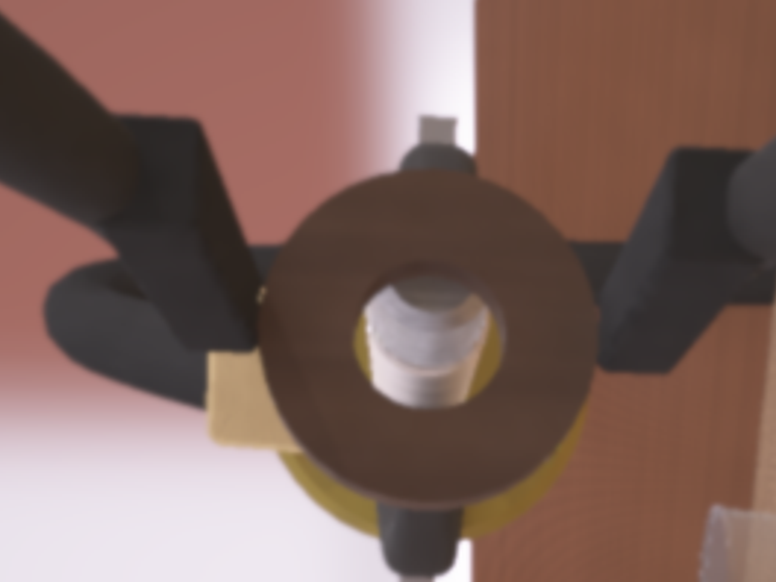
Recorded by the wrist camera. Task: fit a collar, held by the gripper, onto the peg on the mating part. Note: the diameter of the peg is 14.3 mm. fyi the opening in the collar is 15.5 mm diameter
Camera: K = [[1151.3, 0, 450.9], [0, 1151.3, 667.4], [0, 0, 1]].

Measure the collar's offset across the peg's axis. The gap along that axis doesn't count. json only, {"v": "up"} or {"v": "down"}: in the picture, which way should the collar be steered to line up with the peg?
{"v": "up"}
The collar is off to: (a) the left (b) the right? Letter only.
a
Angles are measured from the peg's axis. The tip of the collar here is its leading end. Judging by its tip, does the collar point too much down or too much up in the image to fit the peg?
down
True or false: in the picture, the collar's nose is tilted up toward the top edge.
False
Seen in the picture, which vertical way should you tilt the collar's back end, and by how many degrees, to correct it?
Down, 7°
